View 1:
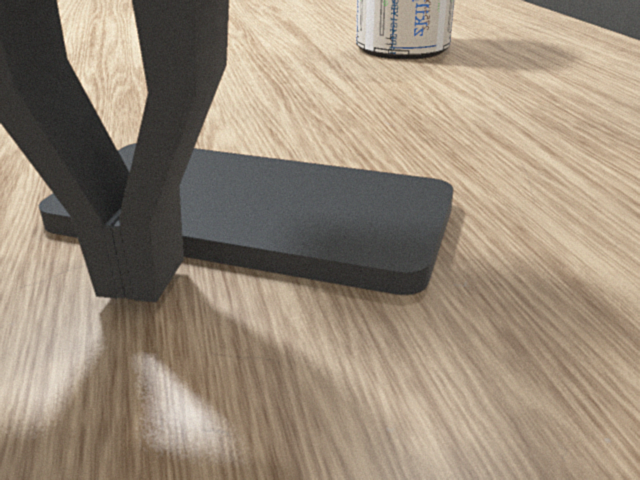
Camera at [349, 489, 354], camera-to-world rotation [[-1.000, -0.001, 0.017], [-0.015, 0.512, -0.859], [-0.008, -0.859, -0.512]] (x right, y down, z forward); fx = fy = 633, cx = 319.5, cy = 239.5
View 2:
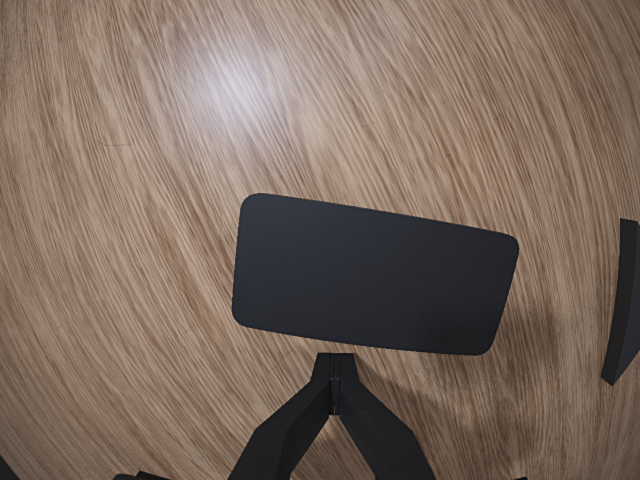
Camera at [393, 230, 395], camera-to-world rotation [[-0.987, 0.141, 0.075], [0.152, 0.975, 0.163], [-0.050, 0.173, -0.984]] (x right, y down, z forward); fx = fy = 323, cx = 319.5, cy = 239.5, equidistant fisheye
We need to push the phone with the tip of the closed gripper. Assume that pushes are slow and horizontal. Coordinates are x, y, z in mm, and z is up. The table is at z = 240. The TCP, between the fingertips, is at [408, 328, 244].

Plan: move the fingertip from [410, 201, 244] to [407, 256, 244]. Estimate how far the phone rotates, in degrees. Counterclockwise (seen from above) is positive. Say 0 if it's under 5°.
17
